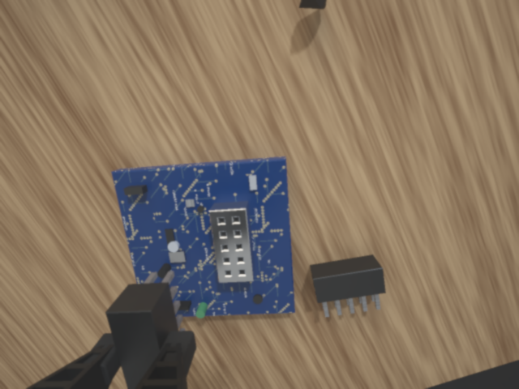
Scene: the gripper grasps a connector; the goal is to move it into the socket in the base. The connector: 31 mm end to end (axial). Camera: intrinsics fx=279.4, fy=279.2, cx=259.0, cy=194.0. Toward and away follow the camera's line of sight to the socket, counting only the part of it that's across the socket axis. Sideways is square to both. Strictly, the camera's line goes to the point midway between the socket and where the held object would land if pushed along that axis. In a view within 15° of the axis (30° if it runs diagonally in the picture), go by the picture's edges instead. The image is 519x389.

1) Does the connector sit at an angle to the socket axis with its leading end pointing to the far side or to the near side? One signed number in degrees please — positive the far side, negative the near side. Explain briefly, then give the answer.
Leading end at (169, 303)
30 mm back along its center line: (140, 356)
If it were straight, that would be at (140, 354)
The difference has a component of 1.2 px to the far side
At about 2.07 px/mm, that's 1.2 / 2.07 = 0.6 mm
Its back end leans asin(0.6 / 30) = 1° that way, so its leading end points to the near side
Answer: -1

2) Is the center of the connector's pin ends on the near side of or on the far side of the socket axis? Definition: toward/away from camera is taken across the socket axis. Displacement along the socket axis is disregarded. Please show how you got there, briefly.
Leading end at (169, 303), socket at (231, 247)
Gap along the axis ≈ 28.2 mm
Pushed straight in, it lands at (187, 271)
Its miss has a component of 39.9 px to the far side
Scale that way ≈ 1.57 px/mm
Offset = 39.9 / 1.57 = 25.4 mm
Answer: Far side

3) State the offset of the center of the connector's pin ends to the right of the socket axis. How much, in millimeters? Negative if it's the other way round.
-17.2

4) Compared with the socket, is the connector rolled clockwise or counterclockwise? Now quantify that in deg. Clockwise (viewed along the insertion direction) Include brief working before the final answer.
Across its leading end, its midline runs from (158, 303) to (179, 302)
Matched to the socket, that would run from (158, 303) to (179, 302)
So it's rolled about 0°
Answer: 0°

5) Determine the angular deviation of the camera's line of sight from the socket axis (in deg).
28°

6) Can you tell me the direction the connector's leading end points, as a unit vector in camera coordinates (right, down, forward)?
[0.05, -0.29, 0.96]
